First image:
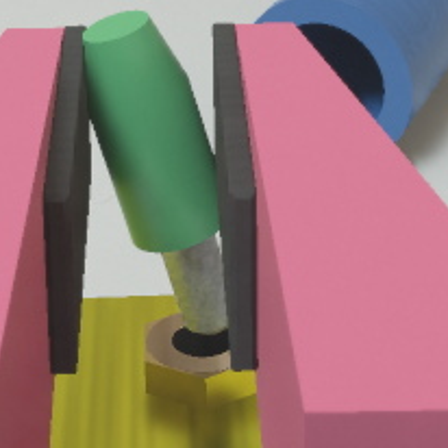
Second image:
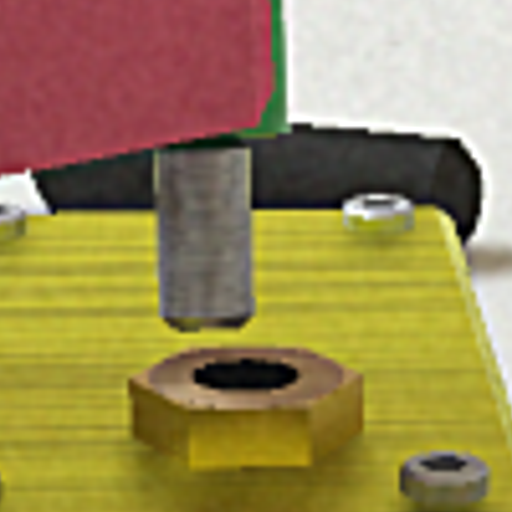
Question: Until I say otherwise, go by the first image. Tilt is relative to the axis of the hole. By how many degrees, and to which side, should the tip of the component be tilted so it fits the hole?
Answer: 14.8° to the left
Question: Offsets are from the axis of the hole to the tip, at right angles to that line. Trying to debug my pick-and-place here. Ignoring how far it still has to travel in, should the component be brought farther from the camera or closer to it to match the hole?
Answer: Farther
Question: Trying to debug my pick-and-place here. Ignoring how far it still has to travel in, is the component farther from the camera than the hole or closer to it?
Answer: Closer
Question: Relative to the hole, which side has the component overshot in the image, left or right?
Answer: Right
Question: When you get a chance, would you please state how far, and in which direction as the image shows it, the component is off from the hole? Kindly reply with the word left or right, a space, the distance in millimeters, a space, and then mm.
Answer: right 1.1 mm
